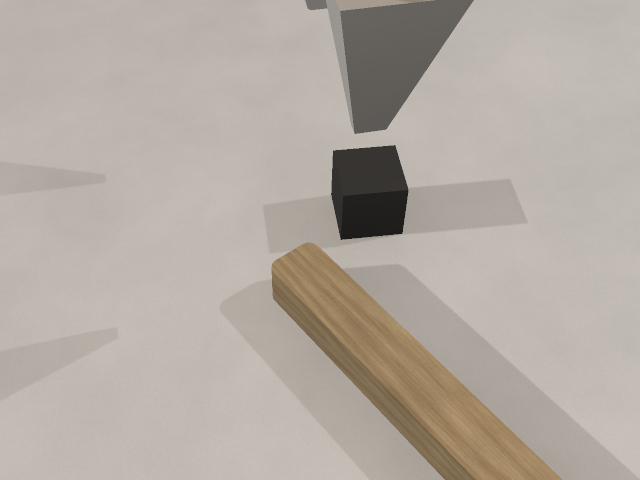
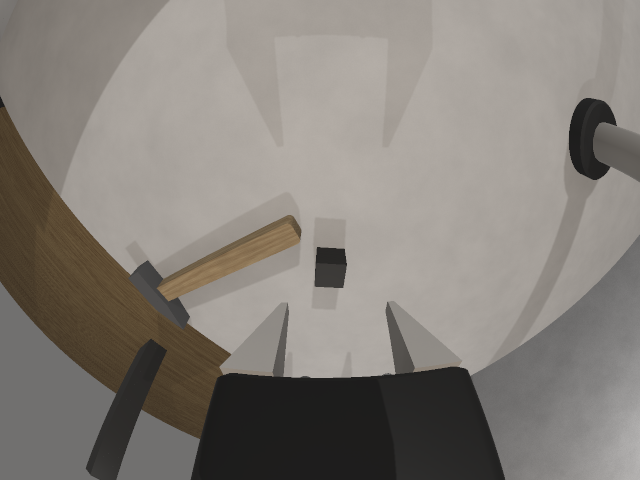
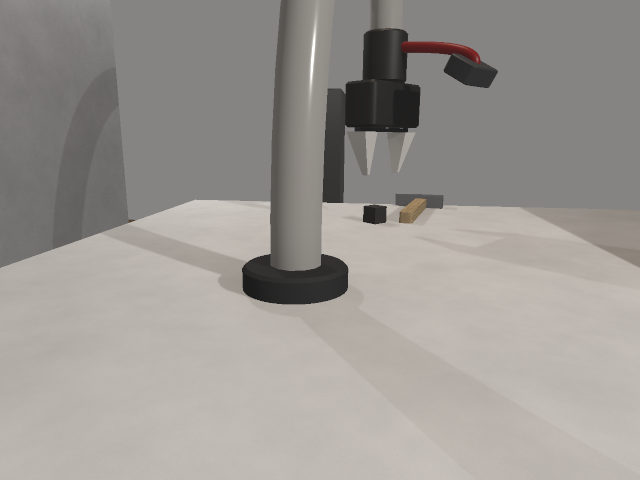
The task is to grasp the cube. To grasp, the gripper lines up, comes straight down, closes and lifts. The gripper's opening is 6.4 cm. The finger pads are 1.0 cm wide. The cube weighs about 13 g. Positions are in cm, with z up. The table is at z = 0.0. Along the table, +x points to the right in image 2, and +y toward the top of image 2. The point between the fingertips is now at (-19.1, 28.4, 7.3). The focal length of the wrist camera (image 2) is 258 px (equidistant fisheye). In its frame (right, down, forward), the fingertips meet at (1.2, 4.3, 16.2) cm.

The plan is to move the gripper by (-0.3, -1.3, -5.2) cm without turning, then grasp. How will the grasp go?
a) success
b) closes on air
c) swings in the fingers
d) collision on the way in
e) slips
a

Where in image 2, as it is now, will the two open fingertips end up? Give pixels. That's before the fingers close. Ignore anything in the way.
(292, 275) and (369, 274)

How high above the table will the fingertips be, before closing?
2.1 cm

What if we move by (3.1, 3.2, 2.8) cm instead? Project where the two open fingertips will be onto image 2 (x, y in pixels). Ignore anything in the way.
(340, 301) and (459, 295)

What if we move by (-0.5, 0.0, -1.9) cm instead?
(284, 288) and (374, 287)
